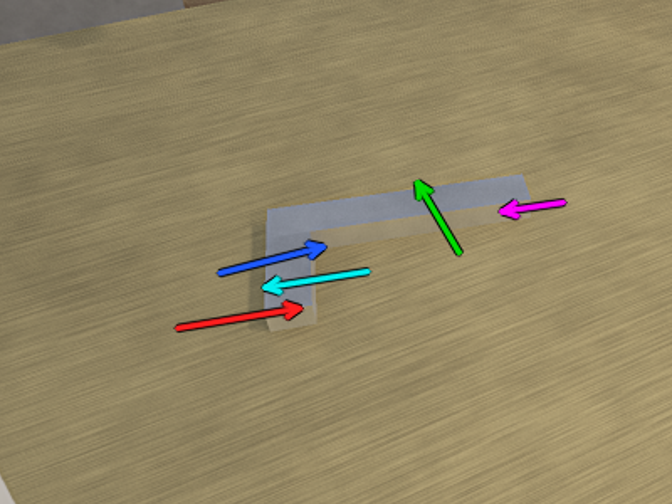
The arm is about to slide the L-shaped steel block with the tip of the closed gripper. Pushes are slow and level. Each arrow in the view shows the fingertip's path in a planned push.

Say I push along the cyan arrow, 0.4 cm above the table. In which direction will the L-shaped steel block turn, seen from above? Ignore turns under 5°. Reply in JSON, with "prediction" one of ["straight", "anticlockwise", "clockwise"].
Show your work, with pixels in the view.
The push goes from (367, 271) to (265, 287).
In the view, it goes mostly left.
The center of mass is at (374, 230).
The push's line passes below the center of mass.
Pushing left, below the center of mass, turns it clockwise.
Answer: {"prediction": "clockwise"}
